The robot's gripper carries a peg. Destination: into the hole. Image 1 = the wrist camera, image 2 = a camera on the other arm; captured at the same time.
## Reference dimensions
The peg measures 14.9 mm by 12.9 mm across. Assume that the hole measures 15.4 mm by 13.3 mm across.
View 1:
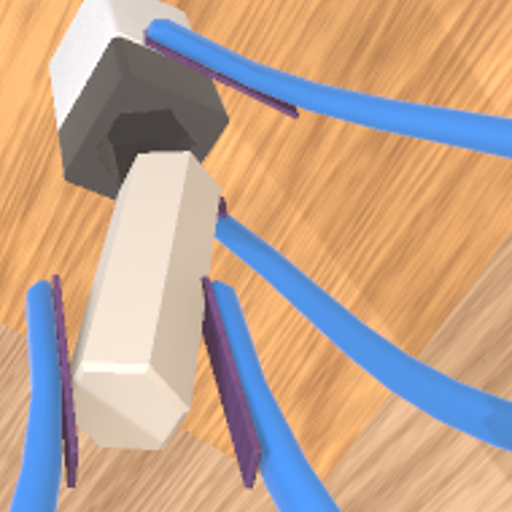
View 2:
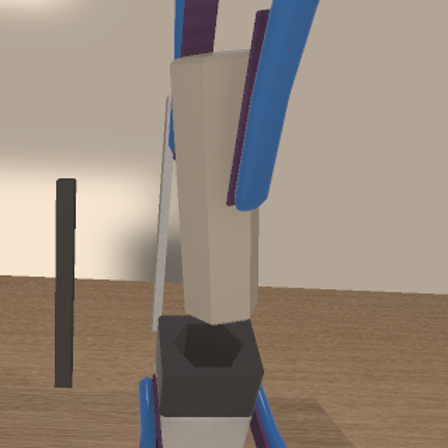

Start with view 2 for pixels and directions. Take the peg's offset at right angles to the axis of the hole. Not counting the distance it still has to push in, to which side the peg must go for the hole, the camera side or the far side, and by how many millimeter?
To the far side, 1.4 mm.

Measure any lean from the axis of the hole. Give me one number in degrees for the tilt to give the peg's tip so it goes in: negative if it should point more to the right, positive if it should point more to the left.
+9.9°

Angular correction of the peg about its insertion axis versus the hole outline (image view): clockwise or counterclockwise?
clockwise

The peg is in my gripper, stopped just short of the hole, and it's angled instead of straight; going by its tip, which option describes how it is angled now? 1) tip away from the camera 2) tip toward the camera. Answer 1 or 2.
2

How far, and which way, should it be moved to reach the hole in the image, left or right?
1.5 mm left
